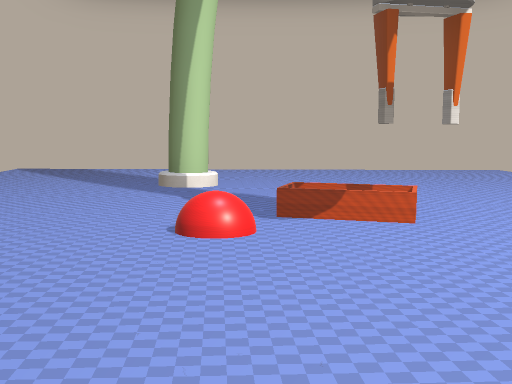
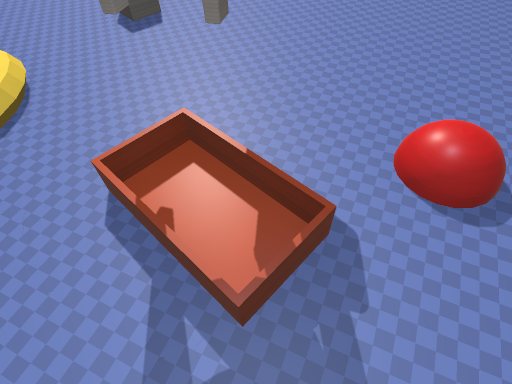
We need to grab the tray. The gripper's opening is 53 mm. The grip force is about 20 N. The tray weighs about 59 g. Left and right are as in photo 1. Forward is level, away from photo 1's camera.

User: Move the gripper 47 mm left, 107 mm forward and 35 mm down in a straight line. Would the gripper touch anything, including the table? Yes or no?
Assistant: No
